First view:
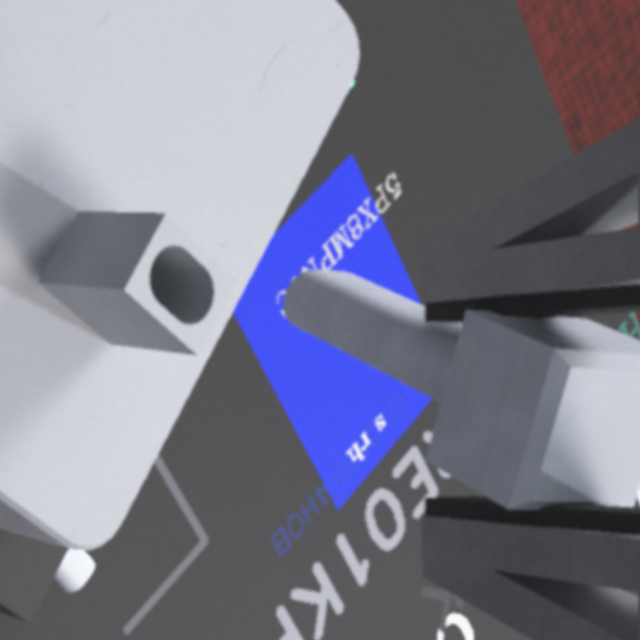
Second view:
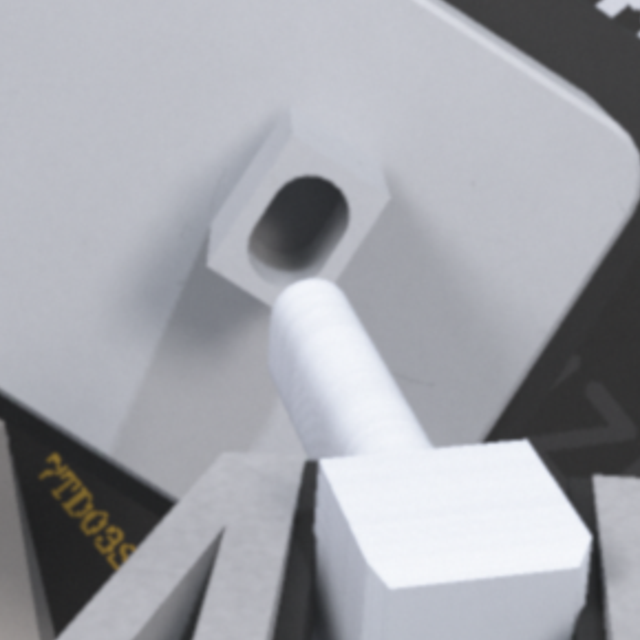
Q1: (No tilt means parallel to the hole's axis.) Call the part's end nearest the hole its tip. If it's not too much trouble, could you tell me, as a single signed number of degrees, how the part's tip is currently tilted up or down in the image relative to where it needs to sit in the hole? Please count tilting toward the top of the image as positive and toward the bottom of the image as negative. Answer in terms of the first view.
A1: +13°

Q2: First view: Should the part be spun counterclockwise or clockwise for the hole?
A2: Clockwise

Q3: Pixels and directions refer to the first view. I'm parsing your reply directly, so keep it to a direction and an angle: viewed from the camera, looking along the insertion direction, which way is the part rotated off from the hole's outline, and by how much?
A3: counterclockwise 31°

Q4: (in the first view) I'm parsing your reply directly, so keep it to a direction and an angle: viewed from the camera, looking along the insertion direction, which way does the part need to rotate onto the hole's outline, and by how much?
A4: clockwise 31°

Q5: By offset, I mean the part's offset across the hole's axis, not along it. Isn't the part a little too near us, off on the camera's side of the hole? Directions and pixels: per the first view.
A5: Yes

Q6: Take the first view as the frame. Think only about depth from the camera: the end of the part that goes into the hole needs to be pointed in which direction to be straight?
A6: Toward the camera

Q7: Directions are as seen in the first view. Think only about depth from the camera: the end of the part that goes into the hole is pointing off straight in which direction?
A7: Away from the camera

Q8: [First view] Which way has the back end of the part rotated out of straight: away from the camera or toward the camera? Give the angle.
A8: Toward the camera, 11°
